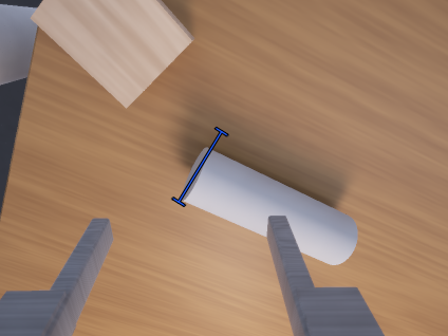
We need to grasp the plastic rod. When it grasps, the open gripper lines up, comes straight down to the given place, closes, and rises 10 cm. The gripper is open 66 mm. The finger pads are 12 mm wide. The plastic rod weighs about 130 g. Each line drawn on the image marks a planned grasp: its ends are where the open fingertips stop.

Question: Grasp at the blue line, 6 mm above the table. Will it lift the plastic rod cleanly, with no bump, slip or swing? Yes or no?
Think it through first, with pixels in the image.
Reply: Open fingertips: [178, 201] and [221, 131]
Way in: clear.
The fingers overlap it by 34 mm from their tips.
Width at the pads: 39 mm
Once gripped, the pads press on it head-on.
Weight: about 130 g
Center of mass: [269, 207], 58 mm horizontally from the middle of where it's gripped
The pads can hold that.
Answer: Yes
